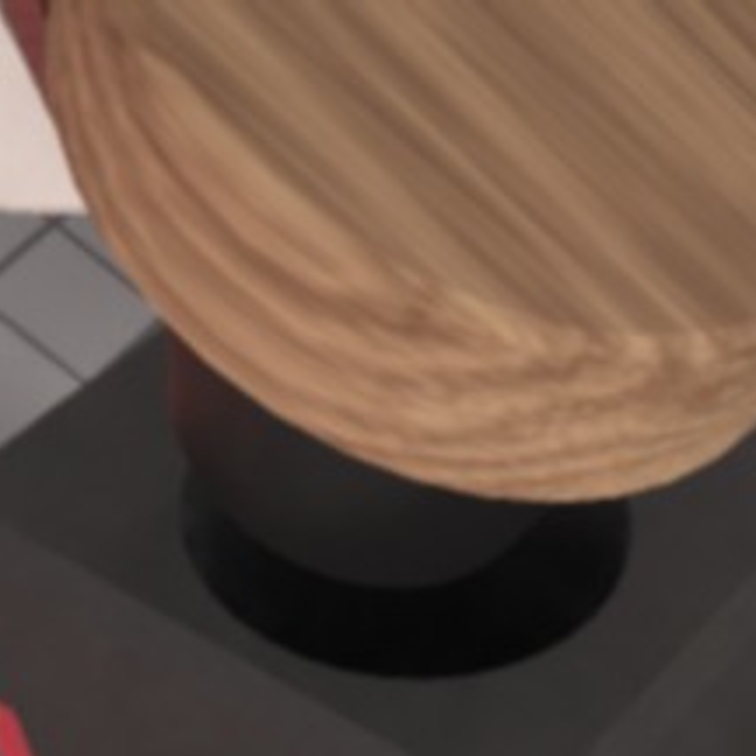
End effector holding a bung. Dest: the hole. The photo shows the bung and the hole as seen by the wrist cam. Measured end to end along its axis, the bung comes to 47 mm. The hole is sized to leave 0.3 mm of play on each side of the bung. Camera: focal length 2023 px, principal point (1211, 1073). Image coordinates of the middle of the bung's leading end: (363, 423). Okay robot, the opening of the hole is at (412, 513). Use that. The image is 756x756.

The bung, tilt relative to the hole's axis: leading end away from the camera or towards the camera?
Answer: Away
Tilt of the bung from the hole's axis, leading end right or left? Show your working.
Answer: Leading end at (363, 423)
30 mm back along its center line: (464, 167)
If it were straight, that would be at (310, 34)
The difference has a component of 137.6 px right
At about 18.46 px/mm, that's 137.6 / 18.46 = 7.5 mm
Its back end leans asin(7.5 / 30) = 14° that way, so its leading end points left
Final answer: Left
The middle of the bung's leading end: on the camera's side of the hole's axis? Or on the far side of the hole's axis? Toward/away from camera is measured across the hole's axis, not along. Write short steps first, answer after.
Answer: Leading end at (363, 423), hole at (412, 513)
Gap along the axis ≈ 7.1 mm
Pushed straight in, it lands at (373, 496)
Its miss has a component of 18.3 px away from the camera
Scale that way ≈ 10.33 px/mm
Offset = 18.3 / 10.33 = 1.8 mm
Final answer: Far side
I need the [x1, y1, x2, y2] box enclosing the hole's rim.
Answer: [179, 362, 631, 680]
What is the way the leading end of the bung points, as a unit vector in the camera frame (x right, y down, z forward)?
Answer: [-0.54, 0.24, 0.81]
